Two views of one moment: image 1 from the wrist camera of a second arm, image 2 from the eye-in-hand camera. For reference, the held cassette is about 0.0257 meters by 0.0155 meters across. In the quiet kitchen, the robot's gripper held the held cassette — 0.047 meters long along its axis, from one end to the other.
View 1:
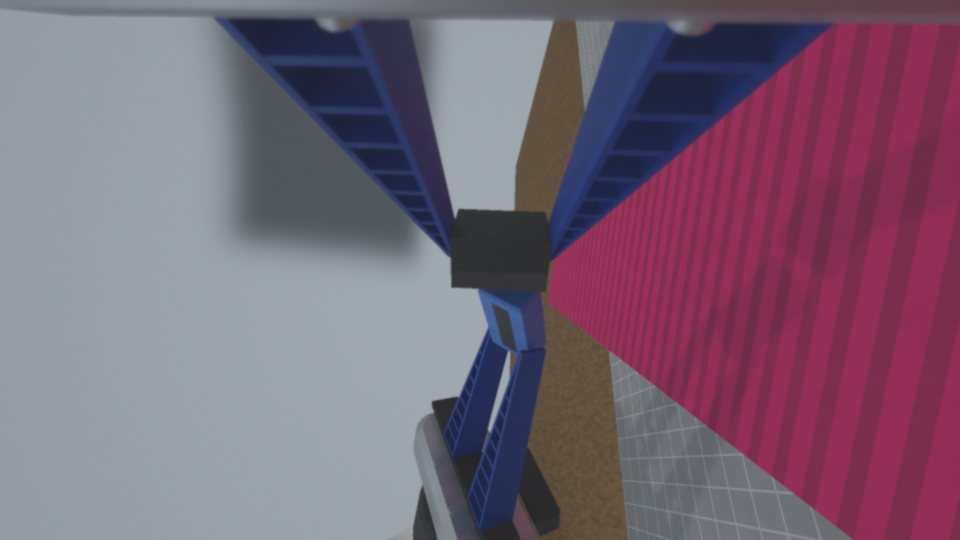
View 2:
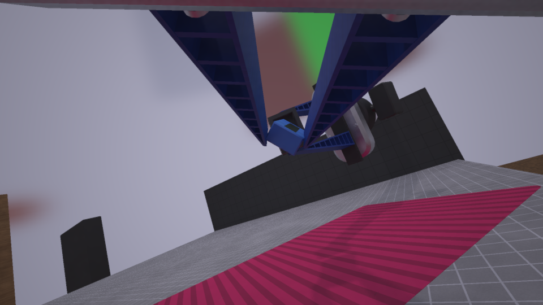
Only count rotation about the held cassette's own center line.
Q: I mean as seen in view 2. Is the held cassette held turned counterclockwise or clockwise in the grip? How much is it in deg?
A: clockwise, 25 degrees
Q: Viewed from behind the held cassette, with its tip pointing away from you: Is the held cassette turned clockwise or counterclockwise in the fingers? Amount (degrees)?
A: clockwise, 25 degrees
